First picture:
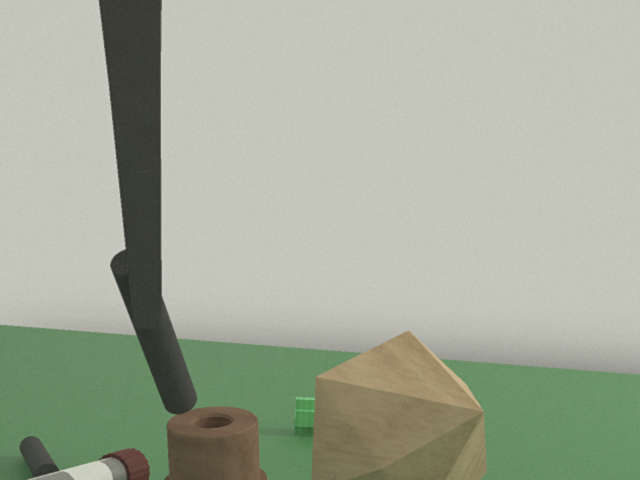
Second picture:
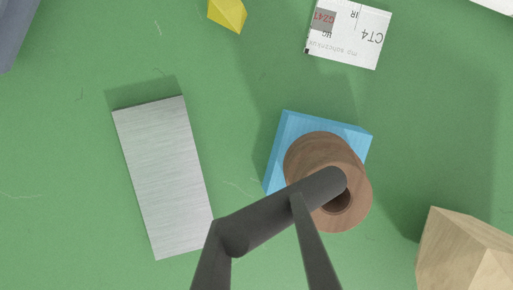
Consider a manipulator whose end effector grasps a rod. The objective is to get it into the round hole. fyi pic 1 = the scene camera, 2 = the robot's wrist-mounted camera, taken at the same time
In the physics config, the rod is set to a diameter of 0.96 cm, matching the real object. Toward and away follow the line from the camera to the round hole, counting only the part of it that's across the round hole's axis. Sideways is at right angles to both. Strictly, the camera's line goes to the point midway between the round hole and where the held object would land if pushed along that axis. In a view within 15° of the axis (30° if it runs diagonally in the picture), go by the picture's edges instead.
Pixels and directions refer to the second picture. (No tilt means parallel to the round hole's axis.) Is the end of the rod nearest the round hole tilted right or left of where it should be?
right
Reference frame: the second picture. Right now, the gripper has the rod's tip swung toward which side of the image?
Right
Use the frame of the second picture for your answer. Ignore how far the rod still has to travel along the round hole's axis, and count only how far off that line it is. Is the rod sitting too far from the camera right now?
No
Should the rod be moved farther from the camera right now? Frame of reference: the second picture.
Yes
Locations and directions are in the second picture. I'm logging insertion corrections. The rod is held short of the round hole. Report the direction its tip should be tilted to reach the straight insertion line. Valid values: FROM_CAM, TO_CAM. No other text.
TO_CAM
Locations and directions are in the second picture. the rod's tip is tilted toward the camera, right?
no
